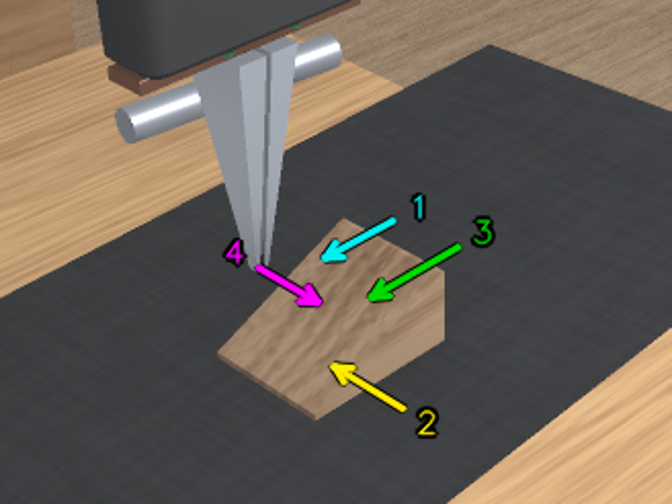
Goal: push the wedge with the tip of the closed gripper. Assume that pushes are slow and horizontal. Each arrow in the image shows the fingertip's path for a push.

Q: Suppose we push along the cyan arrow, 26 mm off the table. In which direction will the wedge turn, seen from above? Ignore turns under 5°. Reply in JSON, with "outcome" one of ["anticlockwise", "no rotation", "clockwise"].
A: {"outcome": "anticlockwise"}

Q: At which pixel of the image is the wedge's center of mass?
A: (349, 315)

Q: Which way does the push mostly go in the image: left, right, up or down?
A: left

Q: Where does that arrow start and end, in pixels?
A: From (393, 220) to (325, 257)
